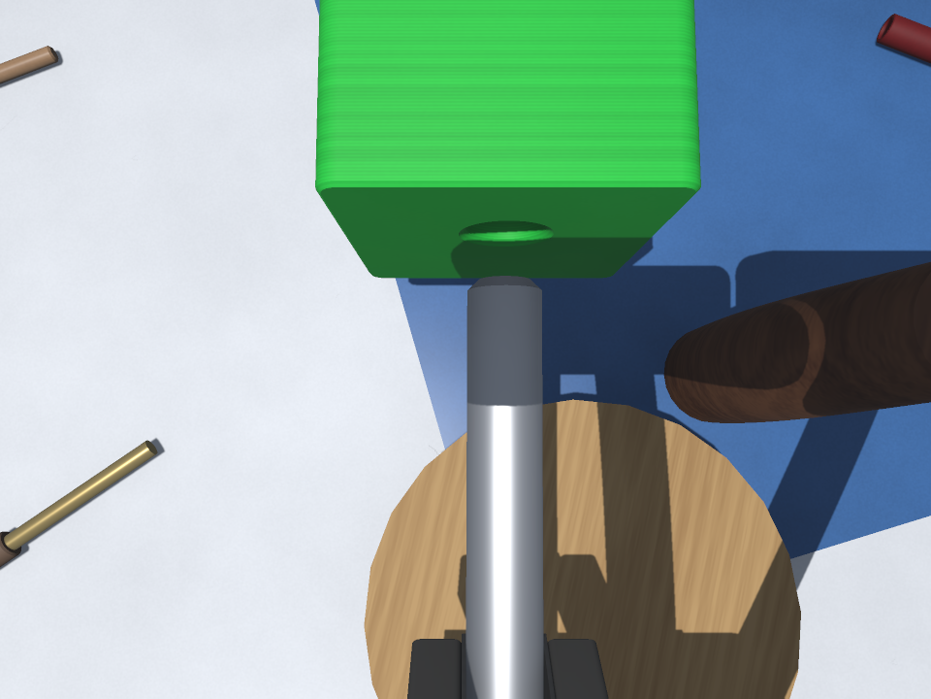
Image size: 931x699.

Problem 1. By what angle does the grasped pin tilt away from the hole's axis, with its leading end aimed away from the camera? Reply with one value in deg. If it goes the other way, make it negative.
-1.9
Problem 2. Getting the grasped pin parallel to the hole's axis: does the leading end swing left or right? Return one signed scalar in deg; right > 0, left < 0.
-0.3
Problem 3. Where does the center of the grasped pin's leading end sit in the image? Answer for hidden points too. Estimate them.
[504, 280]
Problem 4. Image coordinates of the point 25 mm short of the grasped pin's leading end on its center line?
[504, 417]
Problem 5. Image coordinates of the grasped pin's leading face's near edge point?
[504, 275]
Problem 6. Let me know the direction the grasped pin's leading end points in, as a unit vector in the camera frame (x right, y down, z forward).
[0.00, -1.00, 0.07]
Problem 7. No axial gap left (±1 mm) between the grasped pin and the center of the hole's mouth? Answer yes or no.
No
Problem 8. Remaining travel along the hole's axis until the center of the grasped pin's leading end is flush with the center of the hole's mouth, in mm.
9 mm
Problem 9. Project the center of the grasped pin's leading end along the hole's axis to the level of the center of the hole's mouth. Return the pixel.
[504, 234]
